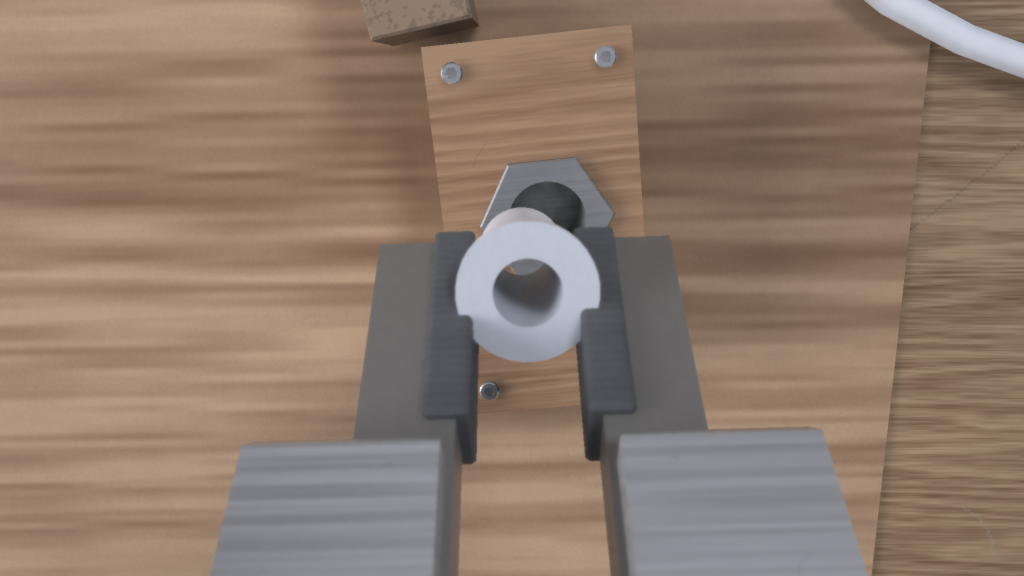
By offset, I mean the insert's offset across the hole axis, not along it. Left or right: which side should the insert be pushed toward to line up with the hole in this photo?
right
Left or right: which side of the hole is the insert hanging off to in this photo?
left
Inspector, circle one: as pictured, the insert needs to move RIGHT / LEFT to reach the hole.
Right
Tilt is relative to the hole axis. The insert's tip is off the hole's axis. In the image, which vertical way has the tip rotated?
Down
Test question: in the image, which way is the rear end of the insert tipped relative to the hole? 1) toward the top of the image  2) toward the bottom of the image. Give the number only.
1
